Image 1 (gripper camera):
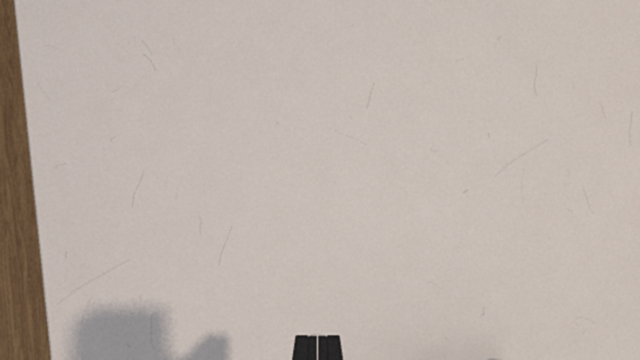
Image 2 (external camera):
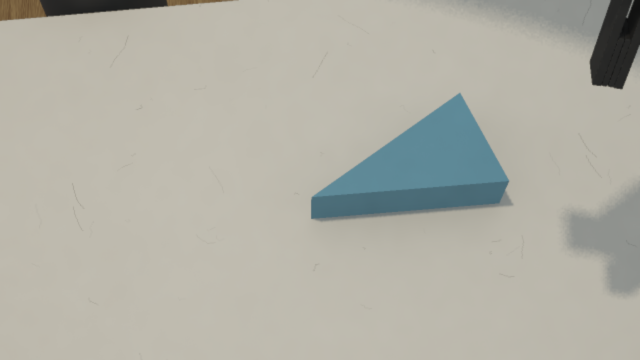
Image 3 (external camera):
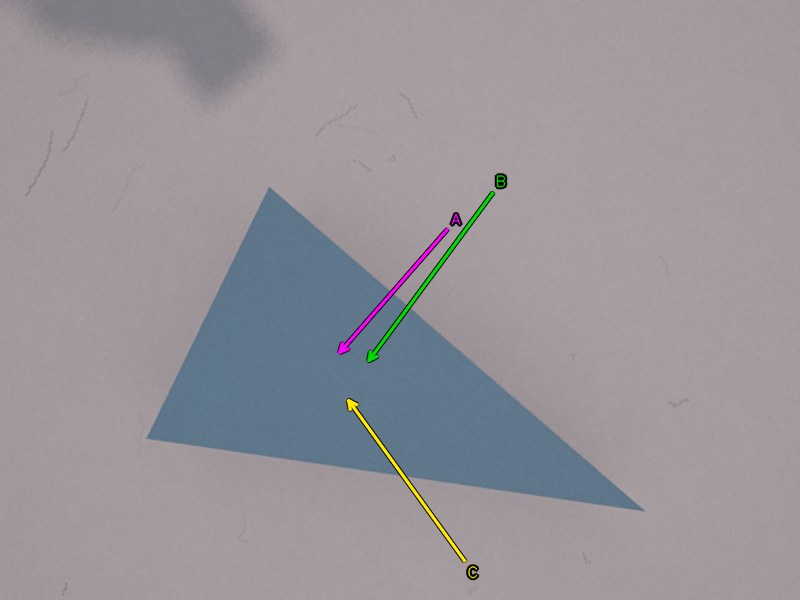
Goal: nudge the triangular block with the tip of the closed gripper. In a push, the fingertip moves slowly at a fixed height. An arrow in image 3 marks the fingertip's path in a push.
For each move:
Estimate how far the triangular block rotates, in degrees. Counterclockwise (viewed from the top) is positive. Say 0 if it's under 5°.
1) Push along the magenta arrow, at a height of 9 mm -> 30
